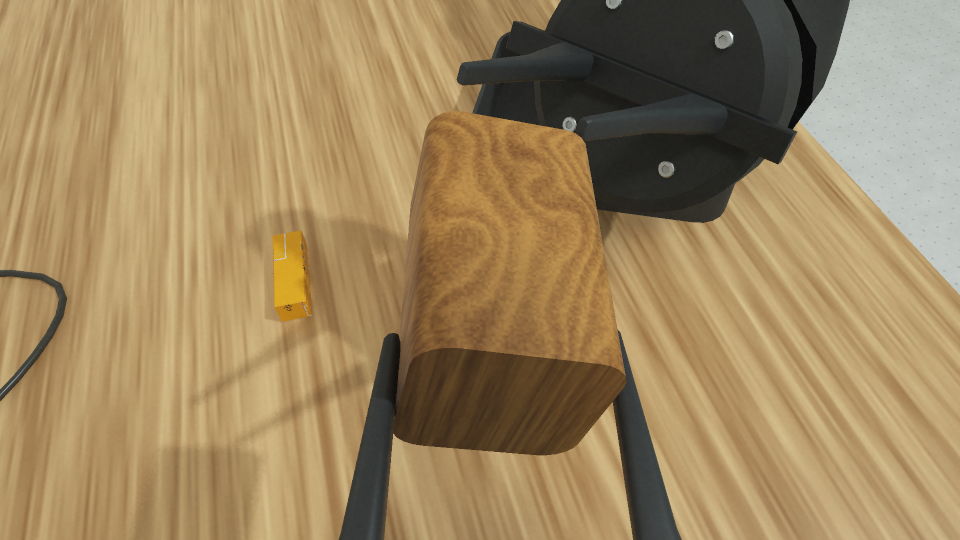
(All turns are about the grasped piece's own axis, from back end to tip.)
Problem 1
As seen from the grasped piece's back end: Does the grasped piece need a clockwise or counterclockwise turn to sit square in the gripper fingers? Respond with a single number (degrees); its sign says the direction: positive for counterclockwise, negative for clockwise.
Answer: 15

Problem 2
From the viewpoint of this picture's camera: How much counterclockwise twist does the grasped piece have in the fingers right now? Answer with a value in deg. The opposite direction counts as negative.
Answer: -15

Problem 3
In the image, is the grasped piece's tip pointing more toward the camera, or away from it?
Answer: Away

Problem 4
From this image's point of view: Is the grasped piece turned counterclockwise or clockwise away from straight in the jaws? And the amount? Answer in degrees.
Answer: 15 degrees clockwise

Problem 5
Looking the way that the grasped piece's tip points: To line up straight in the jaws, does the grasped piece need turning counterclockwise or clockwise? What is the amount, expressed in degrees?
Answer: 15 degrees counterclockwise
